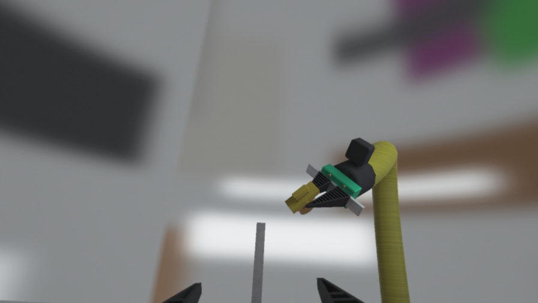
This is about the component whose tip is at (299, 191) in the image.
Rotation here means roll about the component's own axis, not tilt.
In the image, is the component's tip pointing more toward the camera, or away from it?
Toward
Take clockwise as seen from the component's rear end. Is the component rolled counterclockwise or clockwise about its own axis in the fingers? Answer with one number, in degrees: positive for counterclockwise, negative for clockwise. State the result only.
6
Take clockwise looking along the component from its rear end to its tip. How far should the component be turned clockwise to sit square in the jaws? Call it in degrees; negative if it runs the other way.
6
